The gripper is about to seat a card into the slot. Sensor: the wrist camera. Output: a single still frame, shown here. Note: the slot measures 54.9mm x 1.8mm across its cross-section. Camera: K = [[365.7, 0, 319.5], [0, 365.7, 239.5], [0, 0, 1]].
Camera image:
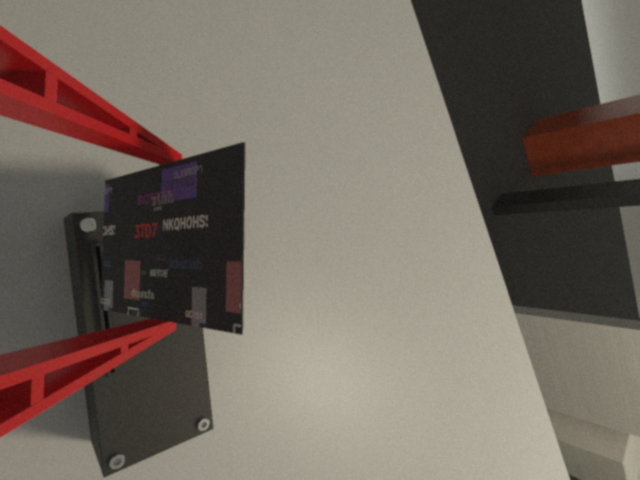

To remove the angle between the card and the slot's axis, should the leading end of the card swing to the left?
No
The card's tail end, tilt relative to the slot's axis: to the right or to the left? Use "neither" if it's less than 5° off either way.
Right
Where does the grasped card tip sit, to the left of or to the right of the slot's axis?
Left
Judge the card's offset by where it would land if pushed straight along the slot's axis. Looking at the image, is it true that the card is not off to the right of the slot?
Yes
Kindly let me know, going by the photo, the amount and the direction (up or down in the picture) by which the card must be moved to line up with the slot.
Down, 28.0 mm
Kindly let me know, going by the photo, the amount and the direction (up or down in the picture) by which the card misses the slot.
Up, 28.0 mm
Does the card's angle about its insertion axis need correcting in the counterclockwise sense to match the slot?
Yes.
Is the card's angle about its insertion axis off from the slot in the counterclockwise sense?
No.
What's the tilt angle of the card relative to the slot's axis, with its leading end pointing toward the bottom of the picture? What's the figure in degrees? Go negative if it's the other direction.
1
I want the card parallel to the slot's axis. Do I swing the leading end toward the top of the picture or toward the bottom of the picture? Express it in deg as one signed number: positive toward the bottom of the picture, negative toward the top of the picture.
-1
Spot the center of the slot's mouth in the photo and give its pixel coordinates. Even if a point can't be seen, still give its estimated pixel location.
(105, 310)
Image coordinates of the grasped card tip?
(103, 244)
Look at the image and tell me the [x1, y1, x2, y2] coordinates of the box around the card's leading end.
[100, 183, 107, 305]
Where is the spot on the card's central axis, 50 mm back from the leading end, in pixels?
(171, 240)
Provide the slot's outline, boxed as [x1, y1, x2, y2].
[95, 247, 114, 372]
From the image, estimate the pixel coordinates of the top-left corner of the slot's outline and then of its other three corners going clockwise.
(95, 247), (100, 247), (114, 370), (110, 372)
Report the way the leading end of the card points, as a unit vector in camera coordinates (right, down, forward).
[-0.80, 0.03, 0.59]
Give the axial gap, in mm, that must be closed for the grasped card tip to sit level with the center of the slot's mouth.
Hard to tell from nearly end-on: roughly 0 to 6 mm. A side view would help.
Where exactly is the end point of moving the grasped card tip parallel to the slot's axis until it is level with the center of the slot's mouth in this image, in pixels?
(102, 244)
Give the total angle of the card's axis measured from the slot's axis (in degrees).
15°
